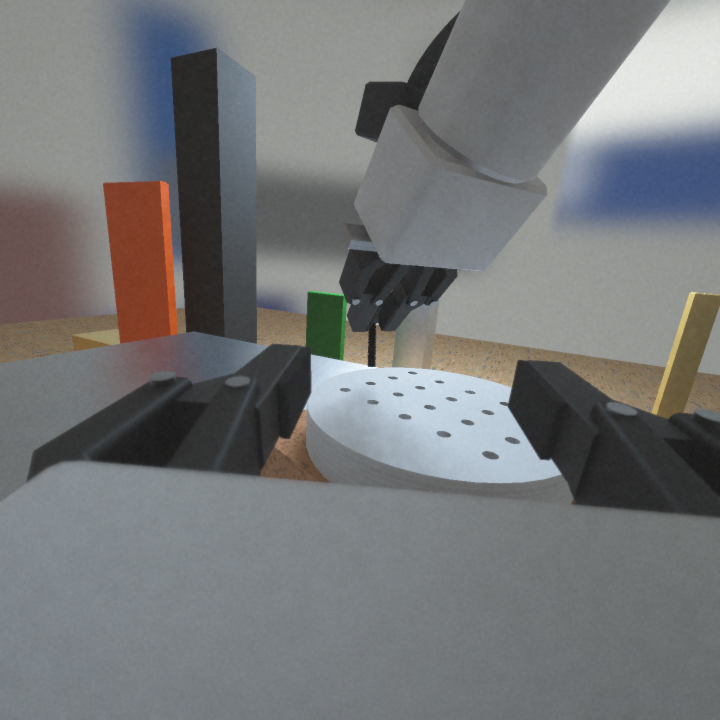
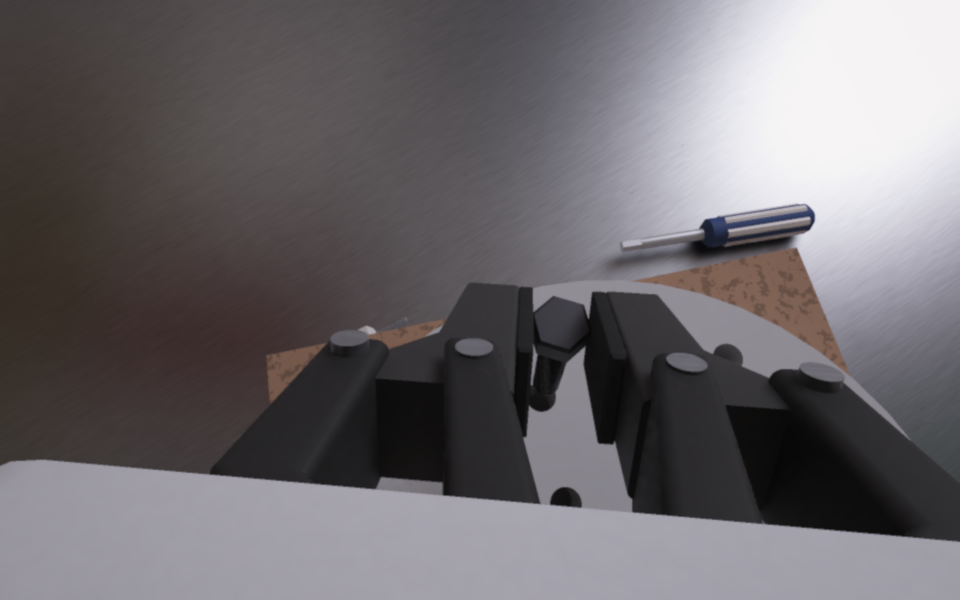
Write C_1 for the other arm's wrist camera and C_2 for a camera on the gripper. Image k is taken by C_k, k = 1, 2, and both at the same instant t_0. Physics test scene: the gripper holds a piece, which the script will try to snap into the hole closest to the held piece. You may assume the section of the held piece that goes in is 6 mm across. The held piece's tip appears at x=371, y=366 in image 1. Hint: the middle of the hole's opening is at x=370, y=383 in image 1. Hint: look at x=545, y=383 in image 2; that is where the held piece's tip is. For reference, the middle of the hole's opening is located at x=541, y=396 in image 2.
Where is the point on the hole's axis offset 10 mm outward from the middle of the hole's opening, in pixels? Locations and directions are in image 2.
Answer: x=543, y=390

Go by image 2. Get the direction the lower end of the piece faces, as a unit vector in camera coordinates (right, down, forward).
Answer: [0.03, 0.43, 0.90]

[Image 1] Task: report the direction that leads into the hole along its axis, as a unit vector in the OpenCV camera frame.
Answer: [-0.07, 0.96, 0.26]

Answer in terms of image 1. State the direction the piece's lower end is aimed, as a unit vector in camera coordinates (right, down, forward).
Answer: [-0.02, 0.99, 0.15]

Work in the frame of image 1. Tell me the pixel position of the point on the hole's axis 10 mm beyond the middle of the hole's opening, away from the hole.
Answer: x=371, y=369

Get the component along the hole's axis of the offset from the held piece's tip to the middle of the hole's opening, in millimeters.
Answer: 11.7 mm

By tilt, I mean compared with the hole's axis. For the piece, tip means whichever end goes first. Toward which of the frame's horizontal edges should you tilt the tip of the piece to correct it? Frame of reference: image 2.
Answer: Toward the top edge

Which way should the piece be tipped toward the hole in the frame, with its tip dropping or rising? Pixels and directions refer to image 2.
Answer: rising

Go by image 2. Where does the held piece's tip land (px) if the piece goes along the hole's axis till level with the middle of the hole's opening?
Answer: x=542, y=391

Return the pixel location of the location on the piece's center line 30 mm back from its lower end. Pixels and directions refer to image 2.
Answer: x=558, y=333

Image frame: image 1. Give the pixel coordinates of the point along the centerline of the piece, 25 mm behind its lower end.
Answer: x=372, y=329

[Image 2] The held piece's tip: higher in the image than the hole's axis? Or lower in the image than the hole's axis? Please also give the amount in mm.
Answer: higher, 1.2 mm

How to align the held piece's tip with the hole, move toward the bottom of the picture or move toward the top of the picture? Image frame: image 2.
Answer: down

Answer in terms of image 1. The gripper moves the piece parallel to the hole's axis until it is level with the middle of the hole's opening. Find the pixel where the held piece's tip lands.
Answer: x=370, y=382
